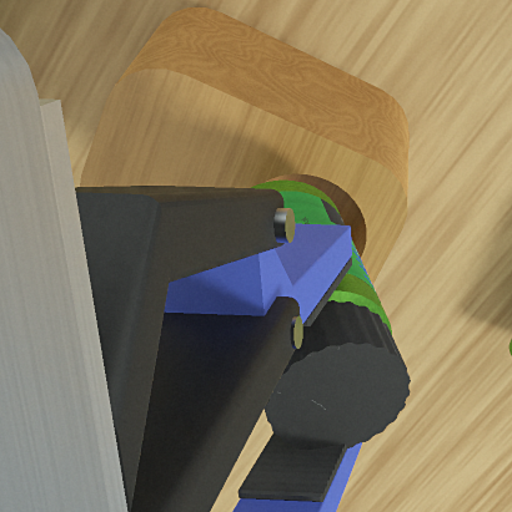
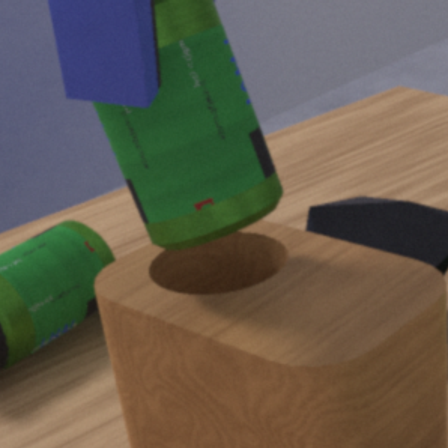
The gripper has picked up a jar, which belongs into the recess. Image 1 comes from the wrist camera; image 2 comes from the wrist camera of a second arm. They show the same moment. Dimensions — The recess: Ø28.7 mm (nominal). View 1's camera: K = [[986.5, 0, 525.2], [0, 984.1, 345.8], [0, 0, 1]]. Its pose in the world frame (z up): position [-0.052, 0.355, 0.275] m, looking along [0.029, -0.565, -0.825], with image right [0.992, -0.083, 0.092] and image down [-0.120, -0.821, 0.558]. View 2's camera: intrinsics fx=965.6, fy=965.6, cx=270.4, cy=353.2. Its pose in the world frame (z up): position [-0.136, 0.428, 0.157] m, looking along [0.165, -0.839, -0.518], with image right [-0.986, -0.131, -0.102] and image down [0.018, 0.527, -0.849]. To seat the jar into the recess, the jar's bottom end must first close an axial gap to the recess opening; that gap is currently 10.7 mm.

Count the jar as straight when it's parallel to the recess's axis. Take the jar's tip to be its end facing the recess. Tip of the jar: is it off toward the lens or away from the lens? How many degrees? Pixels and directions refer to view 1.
Toward the lens, 2.2°
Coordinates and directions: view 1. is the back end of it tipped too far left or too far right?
right
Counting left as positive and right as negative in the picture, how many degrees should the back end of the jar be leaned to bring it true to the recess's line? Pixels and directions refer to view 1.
18.5°
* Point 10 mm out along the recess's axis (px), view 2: [211, 216]
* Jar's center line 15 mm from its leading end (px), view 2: [191, 151]
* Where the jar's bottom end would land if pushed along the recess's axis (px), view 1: [282, 208]
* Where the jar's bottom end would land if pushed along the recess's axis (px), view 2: [228, 275]
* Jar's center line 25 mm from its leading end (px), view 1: [303, 299]
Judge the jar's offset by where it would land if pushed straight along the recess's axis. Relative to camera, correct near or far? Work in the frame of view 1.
Far
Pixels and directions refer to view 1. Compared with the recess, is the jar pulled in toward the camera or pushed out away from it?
Pulled in
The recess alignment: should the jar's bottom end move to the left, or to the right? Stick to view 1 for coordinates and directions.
Right
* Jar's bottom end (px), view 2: [221, 225]
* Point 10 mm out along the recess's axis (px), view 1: [298, 253]
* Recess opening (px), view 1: [302, 232]
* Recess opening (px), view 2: [218, 261]
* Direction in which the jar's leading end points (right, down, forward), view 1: [-0.38, -0.63, 0.68]
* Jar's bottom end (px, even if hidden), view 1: [277, 230]
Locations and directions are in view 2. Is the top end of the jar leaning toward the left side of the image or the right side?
Left side
